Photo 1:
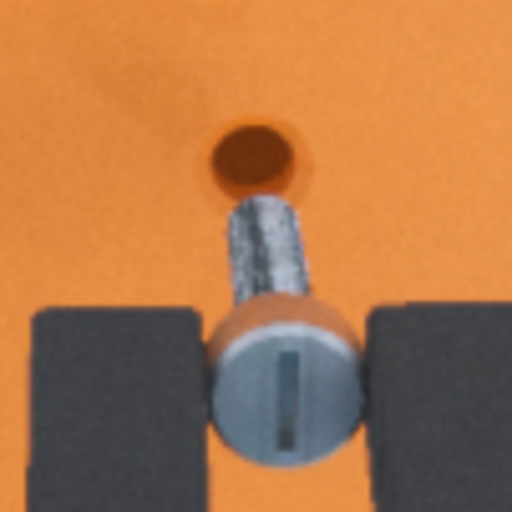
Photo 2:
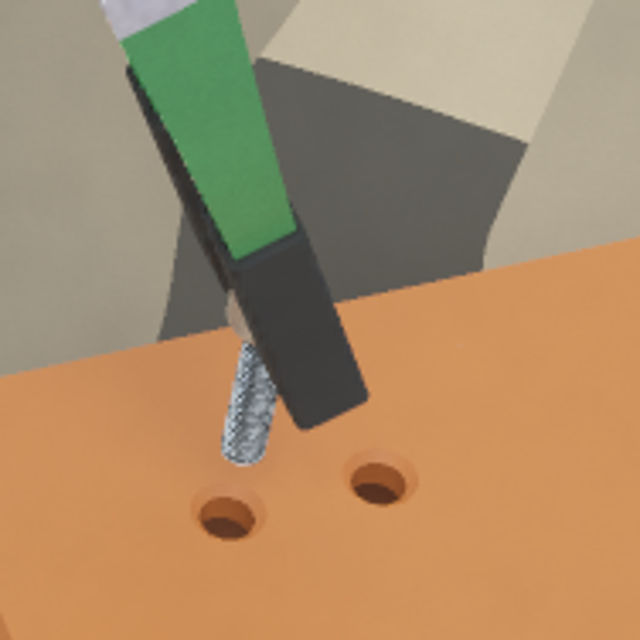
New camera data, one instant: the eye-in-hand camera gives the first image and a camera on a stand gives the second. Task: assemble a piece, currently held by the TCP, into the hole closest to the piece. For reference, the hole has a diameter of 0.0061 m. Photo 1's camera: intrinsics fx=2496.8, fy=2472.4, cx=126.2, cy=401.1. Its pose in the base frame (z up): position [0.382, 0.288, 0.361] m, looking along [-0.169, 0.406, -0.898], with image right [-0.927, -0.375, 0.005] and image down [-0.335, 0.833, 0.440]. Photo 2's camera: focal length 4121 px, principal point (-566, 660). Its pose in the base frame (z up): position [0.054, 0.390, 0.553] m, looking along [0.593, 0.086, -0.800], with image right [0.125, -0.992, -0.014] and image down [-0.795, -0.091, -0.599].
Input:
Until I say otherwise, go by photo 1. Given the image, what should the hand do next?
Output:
It's lined up and straight, so push it straight in.
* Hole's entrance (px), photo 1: (254, 170)
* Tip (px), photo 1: (262, 227)
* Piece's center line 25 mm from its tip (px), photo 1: (285, 387)
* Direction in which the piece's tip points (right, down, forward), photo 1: [0.00, -0.44, 0.90]
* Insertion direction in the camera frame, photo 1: [0.00, -0.44, 0.90]
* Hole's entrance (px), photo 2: (228, 511)
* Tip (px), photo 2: (242, 449)
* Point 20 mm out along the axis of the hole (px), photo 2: (254, 394)
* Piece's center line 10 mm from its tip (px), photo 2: (255, 389)
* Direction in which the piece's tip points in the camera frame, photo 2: [0.01, 0.60, 0.80]
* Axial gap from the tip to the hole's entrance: 11 mm
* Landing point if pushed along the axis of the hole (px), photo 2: (228, 511)
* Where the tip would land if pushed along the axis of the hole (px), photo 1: (254, 170)
